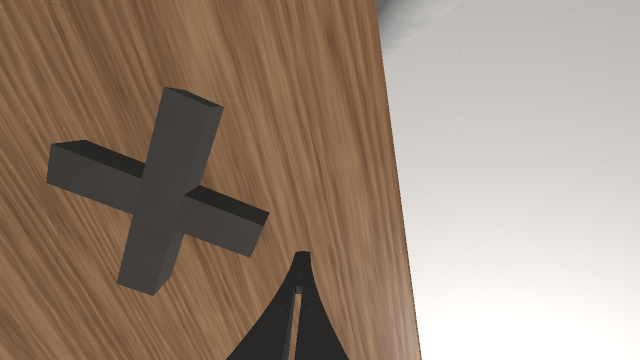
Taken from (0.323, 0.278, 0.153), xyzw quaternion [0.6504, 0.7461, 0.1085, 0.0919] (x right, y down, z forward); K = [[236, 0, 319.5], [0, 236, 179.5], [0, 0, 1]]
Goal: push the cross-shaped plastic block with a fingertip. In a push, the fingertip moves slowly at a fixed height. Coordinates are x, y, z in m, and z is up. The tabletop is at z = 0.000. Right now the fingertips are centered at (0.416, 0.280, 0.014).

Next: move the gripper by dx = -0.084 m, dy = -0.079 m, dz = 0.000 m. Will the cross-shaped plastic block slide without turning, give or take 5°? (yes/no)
no

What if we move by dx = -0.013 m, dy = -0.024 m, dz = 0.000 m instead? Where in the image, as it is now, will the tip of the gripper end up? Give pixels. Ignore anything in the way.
(268, 233)
